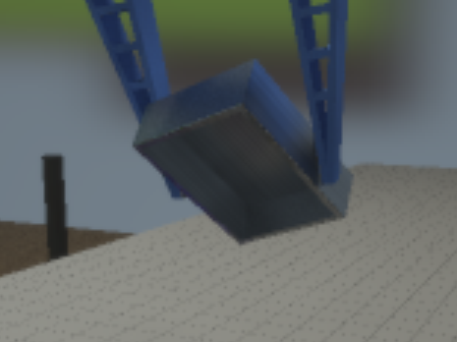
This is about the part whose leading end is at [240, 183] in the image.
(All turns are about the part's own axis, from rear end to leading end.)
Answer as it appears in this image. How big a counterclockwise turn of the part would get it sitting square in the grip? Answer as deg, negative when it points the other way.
-14
